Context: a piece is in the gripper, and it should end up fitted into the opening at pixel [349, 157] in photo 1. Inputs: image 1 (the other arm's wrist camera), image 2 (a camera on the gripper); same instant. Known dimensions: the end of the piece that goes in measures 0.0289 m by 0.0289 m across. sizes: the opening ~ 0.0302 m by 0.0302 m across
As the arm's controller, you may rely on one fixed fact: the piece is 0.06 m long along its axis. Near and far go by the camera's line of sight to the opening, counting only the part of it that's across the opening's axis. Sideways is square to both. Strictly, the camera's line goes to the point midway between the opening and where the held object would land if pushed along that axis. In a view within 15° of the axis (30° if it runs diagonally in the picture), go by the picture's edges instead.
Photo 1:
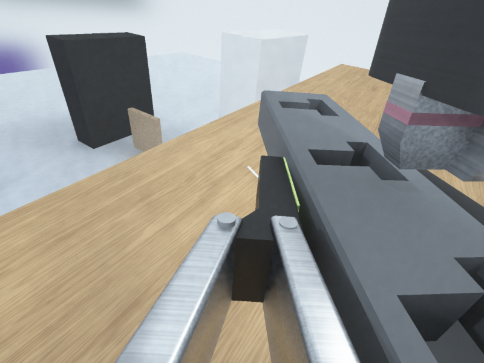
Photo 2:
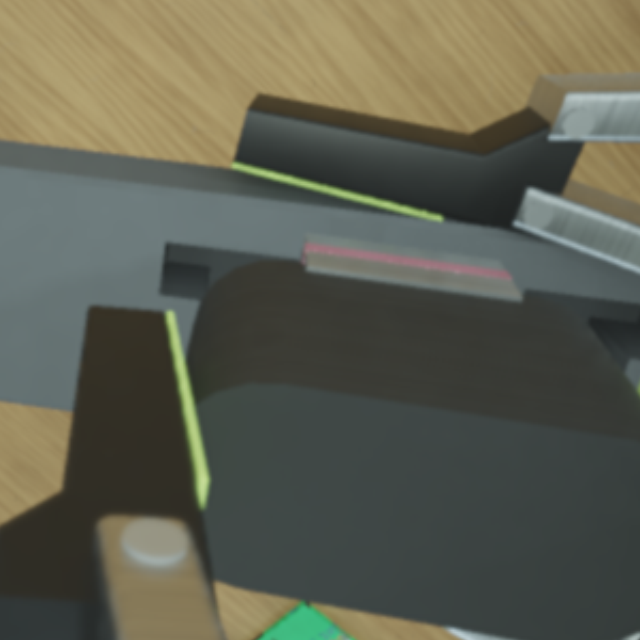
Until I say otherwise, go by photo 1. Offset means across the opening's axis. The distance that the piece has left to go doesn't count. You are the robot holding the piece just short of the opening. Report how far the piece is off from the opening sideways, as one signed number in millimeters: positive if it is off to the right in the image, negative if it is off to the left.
+22 mm
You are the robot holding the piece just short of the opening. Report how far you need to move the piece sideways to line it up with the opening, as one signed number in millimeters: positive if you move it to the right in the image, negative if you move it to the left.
-22 mm
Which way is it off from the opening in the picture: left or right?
Right
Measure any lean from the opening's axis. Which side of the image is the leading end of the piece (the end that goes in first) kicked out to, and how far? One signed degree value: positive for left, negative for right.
-3°
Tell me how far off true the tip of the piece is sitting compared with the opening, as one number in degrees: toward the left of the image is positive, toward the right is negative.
-3°
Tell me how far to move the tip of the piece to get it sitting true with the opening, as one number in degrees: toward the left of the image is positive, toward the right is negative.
3°
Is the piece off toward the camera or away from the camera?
toward the camera
